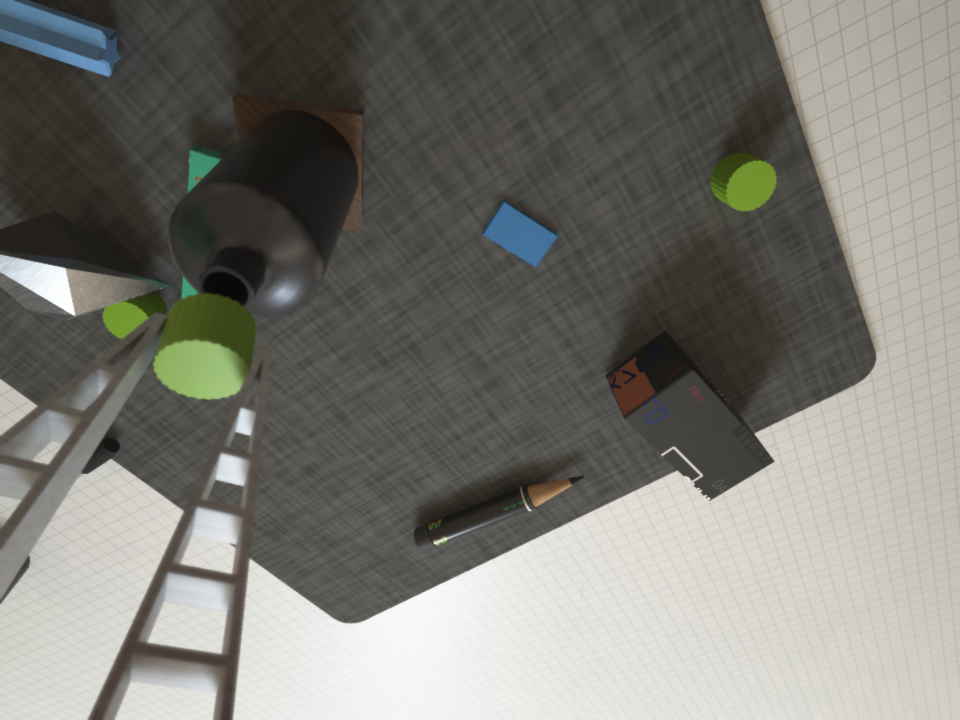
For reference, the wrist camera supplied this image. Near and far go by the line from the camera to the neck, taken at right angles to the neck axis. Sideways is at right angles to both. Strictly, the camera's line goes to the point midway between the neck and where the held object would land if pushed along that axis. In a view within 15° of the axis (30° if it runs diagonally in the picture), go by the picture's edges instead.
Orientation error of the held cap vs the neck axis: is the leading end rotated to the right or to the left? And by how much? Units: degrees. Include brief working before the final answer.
Leading end at (213, 324)
10 mm back along its center line: (207, 350)
If it were straight, that would be at (199, 347)
The difference has a component of 8.5 px to the right
At about 4.26 px/mm, that's 8.5 / 4.26 = 2.0 mm
Its tail end leans asin(2.0 / 10) = 12° that way, so its leading end points to the left
=> Left, 12°
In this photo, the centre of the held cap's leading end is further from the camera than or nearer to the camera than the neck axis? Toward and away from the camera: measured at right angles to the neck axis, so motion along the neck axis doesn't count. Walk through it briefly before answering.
Leading end at (213, 324), neck at (225, 290)
Gap along the axis ≈ 19.2 mm
Pushed straight on, it lands at (236, 287)
Its miss has a component of 8.0 px nearer to the camera
Scale that way ≈ 2.66 px/mm
Offset = 8.0 / 2.66 = 3.0 mm
=> Nearer
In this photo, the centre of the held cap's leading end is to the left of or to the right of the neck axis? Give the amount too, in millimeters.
Right, 1.9 mm
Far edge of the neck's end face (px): (214, 308)
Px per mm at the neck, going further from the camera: 2.6
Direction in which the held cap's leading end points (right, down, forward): [-0.16, -0.73, 0.66]
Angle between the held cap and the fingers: 11°
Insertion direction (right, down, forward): [-0.02, -0.63, 0.77]
